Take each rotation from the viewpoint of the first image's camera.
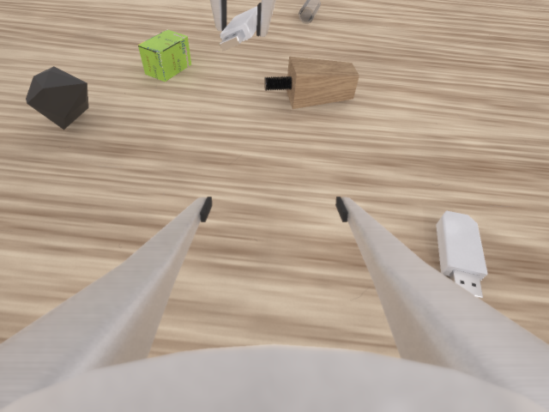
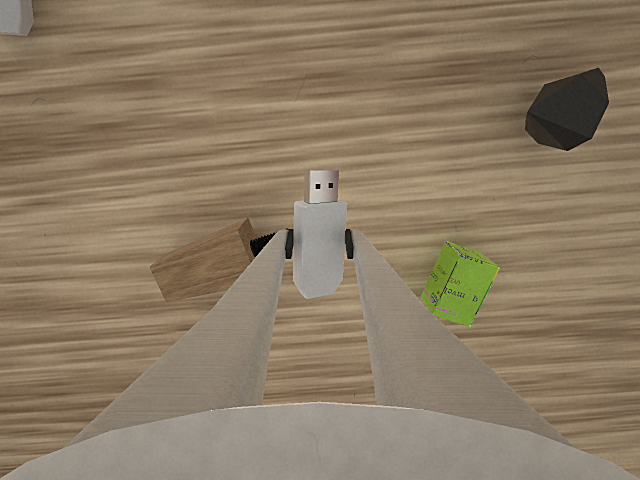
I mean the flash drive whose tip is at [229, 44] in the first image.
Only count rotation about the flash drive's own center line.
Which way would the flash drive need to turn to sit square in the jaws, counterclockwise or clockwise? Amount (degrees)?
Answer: clockwise, 28°
